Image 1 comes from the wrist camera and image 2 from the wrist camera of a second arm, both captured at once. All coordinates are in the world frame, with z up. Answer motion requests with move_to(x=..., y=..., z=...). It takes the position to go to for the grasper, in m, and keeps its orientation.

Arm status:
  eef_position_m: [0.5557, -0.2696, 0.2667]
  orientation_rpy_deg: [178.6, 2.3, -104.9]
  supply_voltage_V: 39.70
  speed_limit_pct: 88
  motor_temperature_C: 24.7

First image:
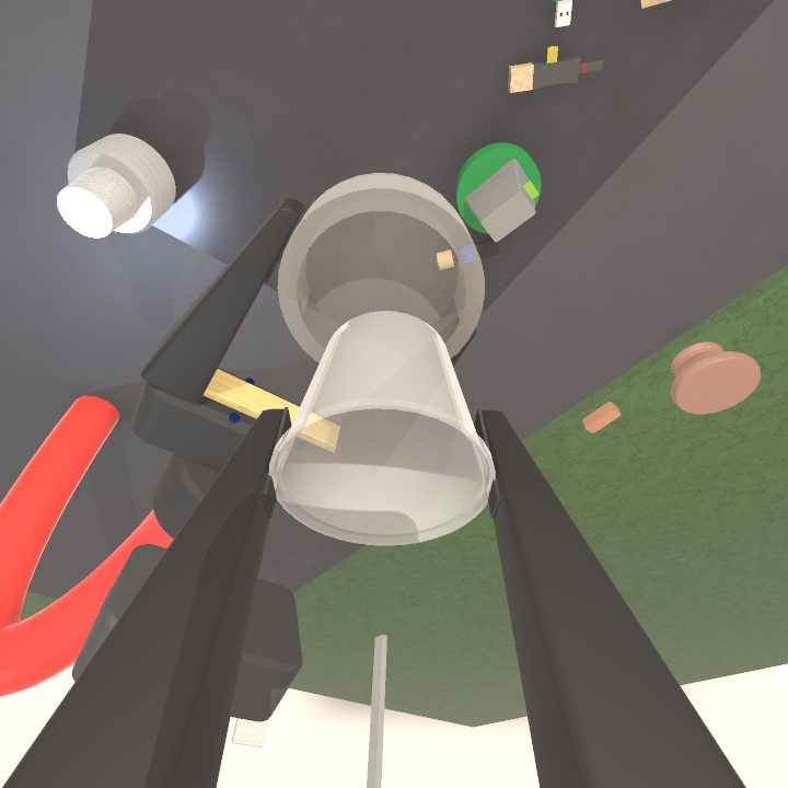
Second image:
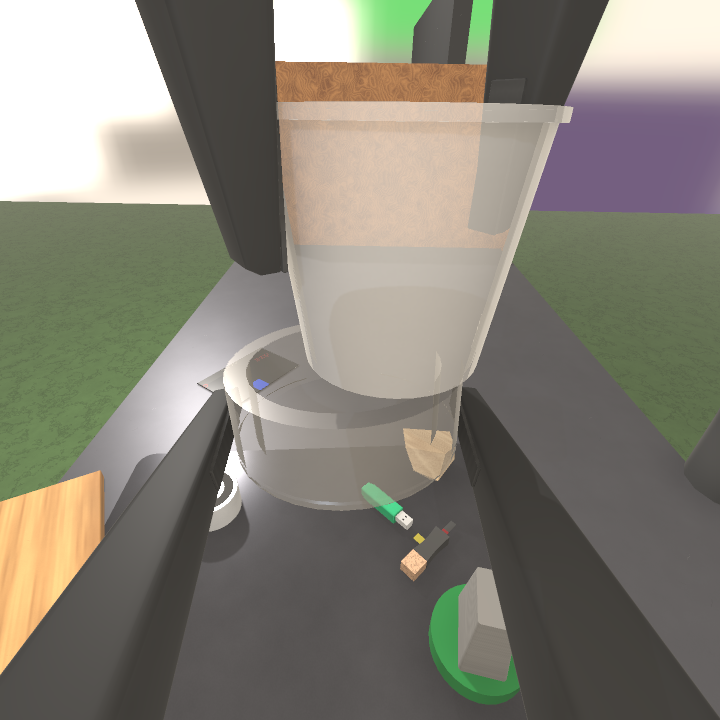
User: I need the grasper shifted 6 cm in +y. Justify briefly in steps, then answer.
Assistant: Now at [0.5557, -0.2696, 0.2667]
Move by [0.0000, 0.0600, 0.0000]
x: 0.5557 + 0.0000 = 0.5557
y: -0.2696 + 0.0600 = -0.2096
z: 0.2667 + 0.0000 = 0.2667
Answer: move_to(x=0.5557, y=-0.2096, z=0.2667)
